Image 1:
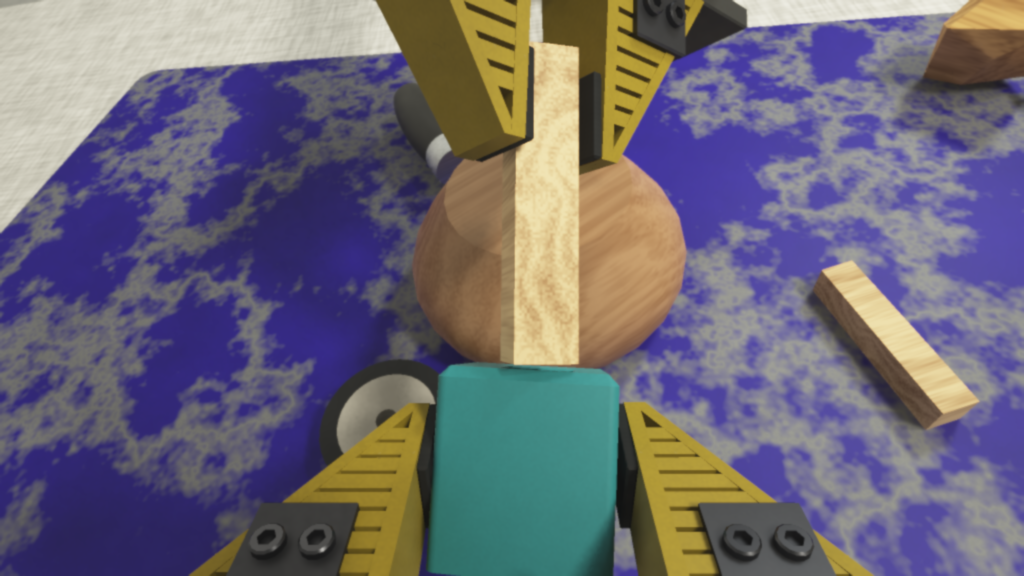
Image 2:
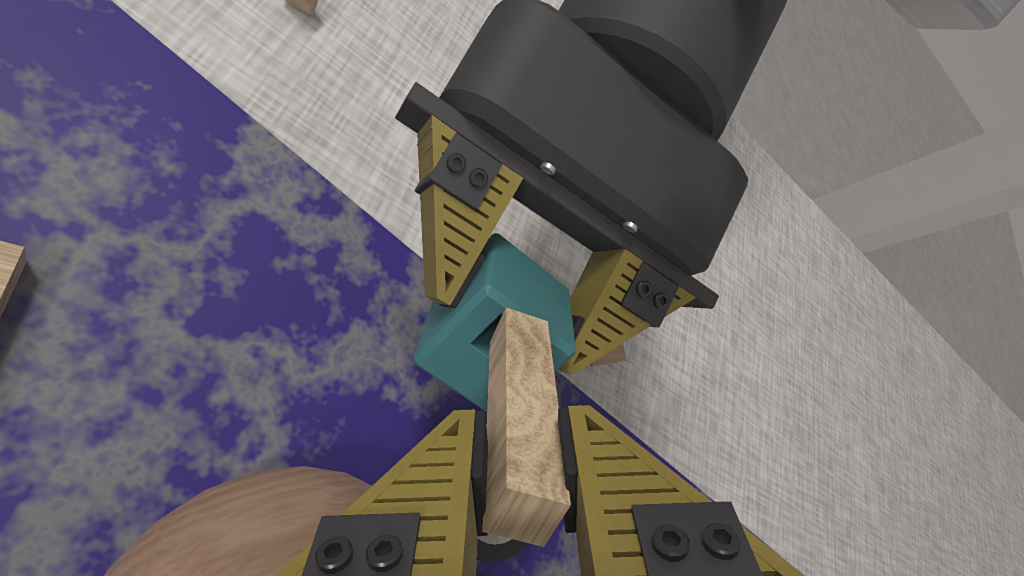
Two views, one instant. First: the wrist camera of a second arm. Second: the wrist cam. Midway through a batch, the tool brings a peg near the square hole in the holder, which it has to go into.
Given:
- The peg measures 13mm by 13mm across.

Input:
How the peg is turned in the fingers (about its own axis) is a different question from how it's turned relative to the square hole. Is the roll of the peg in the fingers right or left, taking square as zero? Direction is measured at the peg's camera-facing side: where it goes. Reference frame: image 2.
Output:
Right
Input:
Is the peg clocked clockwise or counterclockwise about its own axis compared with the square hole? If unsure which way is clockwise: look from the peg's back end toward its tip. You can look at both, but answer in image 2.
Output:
Counterclockwise
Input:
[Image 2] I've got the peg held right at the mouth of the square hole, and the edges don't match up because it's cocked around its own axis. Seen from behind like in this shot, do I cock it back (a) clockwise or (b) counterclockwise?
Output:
a
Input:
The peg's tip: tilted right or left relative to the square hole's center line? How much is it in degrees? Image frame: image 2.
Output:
3 degrees left
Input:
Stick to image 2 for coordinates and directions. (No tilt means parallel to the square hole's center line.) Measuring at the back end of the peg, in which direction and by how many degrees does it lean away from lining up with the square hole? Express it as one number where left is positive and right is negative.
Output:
-3°
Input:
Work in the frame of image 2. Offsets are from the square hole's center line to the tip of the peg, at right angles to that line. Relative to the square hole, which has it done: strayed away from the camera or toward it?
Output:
toward
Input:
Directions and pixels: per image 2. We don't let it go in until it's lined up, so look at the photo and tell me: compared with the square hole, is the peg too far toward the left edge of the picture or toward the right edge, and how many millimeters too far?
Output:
Toward the right edge, 4 mm
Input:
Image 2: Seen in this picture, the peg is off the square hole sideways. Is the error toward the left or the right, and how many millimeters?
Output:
Toward the right, 4 mm
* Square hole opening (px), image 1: (539, 368)
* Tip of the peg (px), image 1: (537, 362)
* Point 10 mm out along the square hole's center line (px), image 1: (541, 322)
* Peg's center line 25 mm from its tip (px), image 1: (538, 242)
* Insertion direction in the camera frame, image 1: [-0.05, 0.99, -0.11]
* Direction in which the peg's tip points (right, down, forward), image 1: [-0.01, 1.00, -0.08]
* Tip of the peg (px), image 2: (518, 332)
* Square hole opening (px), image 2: (504, 343)
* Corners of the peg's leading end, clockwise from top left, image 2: (505, 307), (547, 321), (530, 355), (489, 342)
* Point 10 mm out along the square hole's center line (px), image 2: (502, 363)
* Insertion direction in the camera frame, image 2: [0.04, -0.48, 0.87]
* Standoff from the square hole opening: 2 mm
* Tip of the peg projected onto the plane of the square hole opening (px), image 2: (518, 329)
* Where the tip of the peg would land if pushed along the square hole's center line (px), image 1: (537, 369)
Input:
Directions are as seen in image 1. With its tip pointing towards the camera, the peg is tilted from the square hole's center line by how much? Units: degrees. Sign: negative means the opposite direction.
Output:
-2
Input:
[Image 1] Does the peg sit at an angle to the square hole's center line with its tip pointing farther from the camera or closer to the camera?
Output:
Farther
